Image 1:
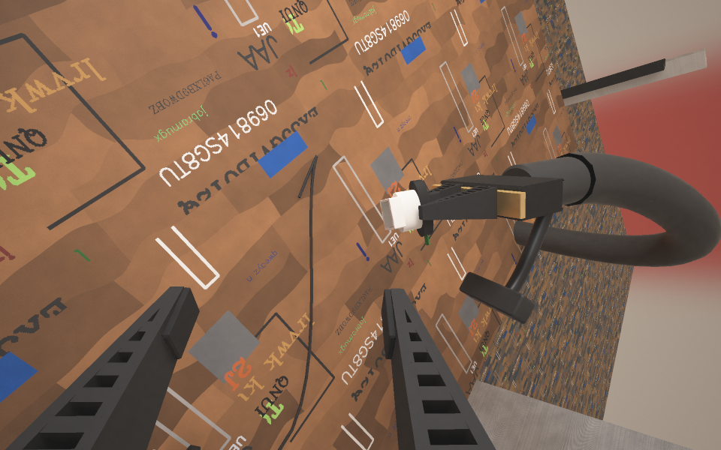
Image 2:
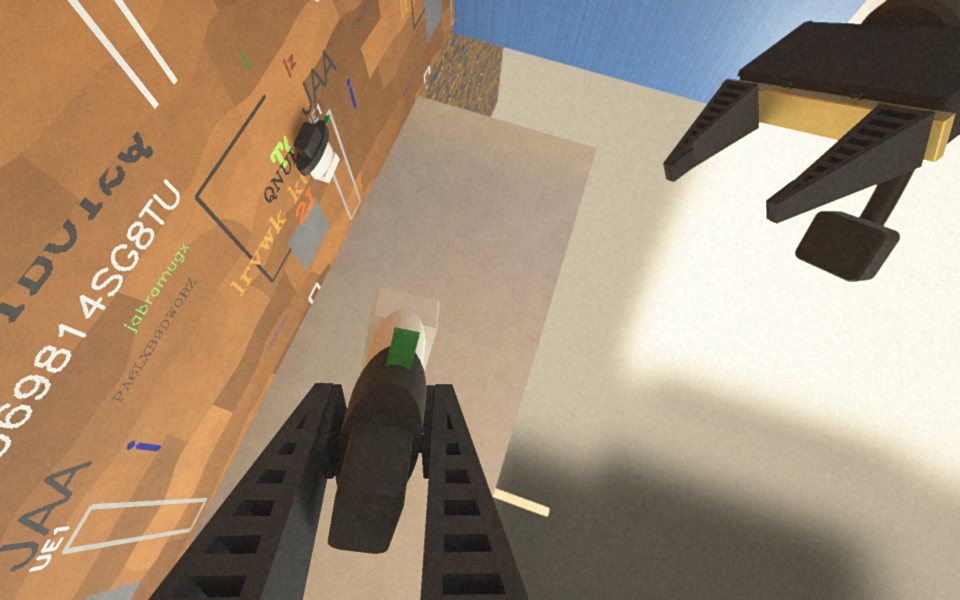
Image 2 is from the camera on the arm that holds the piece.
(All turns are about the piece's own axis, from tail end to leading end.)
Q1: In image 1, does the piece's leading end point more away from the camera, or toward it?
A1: Toward
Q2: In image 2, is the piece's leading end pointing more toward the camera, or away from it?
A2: Away
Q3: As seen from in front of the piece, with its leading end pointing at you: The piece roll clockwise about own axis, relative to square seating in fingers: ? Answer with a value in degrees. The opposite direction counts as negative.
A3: -13
